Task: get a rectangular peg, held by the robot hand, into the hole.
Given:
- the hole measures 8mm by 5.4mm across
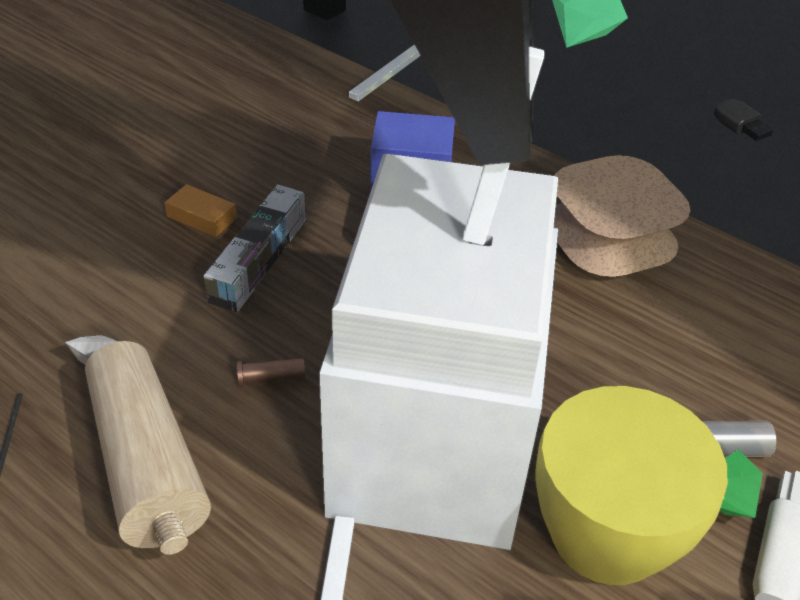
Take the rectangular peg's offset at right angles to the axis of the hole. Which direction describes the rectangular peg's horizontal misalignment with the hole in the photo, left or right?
Left
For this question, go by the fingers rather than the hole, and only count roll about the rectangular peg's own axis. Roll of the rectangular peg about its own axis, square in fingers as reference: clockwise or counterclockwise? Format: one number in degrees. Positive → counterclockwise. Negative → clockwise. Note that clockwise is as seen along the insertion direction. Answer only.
0
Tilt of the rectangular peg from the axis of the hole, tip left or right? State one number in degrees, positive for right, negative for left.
-8
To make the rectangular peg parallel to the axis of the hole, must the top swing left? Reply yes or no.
Yes
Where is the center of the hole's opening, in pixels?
(480, 239)
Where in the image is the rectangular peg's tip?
(473, 238)
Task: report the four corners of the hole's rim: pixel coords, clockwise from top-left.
(468, 232), (493, 236), (491, 246), (466, 243)
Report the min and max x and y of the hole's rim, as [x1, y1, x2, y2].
[466, 232, 493, 246]
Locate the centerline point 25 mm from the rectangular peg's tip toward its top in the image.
(492, 177)
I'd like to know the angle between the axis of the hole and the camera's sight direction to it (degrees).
50
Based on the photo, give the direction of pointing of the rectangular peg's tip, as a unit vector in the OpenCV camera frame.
[-0.17, 0.69, 0.70]
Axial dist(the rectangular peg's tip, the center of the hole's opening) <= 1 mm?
Yes
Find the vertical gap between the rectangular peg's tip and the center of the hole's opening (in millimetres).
0.8
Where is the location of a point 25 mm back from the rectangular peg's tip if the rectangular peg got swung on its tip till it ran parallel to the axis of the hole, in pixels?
(481, 176)
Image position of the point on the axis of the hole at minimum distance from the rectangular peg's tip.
(480, 237)
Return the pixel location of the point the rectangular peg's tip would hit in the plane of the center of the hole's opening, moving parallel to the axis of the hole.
(473, 240)
